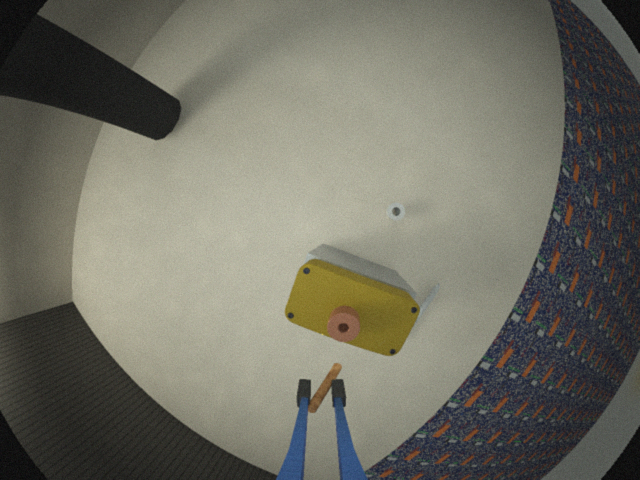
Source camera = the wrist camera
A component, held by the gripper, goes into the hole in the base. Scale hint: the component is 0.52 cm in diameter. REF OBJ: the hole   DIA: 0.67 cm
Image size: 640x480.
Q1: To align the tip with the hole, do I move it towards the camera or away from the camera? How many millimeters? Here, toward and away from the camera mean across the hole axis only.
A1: 14.7 mm towards
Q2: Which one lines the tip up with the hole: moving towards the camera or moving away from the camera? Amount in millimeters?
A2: 14.7 mm towards
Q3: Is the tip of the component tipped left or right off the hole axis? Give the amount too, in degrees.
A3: 17° right
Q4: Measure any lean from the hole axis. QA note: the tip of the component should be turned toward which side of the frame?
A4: Left
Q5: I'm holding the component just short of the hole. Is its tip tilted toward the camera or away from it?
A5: Toward the camera.
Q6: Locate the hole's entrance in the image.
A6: [343, 328]
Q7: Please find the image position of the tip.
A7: [338, 365]
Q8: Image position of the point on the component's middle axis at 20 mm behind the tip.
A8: [323, 390]
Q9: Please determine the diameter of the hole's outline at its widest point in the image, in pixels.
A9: 11
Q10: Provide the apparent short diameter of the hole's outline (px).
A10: 9
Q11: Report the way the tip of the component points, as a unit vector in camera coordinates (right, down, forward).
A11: [0.41, -0.23, 0.88]
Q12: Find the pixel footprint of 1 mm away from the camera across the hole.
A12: 1.4
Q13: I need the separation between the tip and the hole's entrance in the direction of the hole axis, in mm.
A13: 21.0
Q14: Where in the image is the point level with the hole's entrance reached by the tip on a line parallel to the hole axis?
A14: [340, 347]
